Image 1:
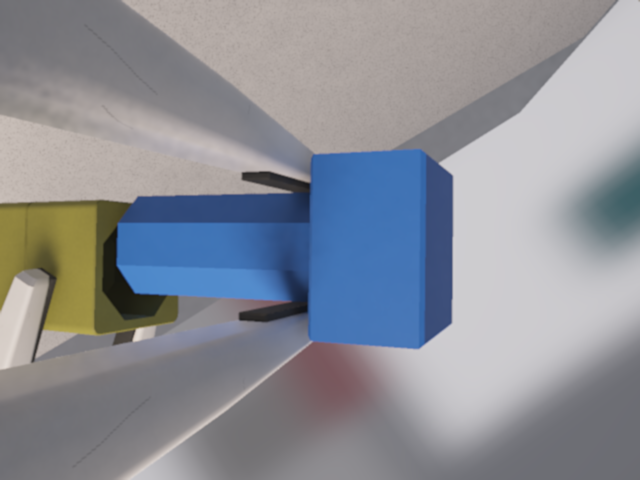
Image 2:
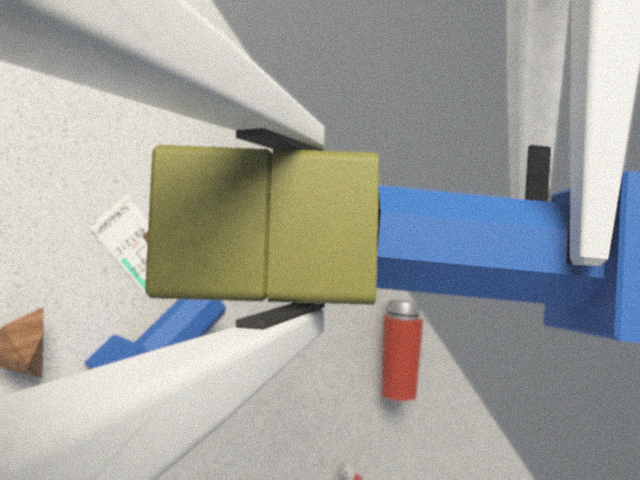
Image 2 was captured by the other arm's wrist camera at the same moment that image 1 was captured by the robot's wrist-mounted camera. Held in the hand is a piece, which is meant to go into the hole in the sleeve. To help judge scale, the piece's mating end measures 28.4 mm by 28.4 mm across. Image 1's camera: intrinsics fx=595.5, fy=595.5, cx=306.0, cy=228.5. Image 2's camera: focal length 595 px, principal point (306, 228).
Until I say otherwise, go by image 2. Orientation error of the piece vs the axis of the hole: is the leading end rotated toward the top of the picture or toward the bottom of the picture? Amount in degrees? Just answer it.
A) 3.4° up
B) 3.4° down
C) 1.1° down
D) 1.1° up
A
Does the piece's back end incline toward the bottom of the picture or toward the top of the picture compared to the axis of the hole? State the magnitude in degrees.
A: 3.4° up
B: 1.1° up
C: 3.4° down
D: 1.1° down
C
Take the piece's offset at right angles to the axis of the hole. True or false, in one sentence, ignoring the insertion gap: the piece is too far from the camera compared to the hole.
True, it is too far from the camera.
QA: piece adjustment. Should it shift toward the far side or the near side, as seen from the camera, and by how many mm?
Near side, 6.4 mm
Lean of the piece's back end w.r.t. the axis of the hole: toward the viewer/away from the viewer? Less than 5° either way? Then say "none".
none
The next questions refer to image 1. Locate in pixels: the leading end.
(149, 244)
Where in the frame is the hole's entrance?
(141, 266)
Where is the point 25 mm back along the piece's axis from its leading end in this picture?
(221, 245)
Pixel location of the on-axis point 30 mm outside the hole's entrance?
(225, 268)
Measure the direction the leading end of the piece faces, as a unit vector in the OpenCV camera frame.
[-0.93, 0.00, 0.37]
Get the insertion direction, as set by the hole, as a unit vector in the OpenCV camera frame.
[-0.90, 0.00, 0.43]
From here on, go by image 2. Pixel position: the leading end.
(371, 237)
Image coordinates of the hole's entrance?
(367, 232)
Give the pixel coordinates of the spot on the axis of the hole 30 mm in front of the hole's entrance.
(475, 236)
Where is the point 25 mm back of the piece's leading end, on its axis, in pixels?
(457, 245)
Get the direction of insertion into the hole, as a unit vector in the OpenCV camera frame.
[-1.00, -0.03, -0.04]
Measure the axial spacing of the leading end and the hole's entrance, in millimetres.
2.2 mm
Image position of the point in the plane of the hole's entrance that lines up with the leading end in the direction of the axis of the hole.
(363, 237)
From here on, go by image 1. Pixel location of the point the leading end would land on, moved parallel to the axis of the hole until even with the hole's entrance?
(143, 244)
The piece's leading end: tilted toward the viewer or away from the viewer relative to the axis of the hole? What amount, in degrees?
toward, 3.5°
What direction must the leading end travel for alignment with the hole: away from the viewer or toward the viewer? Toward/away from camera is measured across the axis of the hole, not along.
toward
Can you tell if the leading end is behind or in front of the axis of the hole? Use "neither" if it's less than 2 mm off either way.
neither
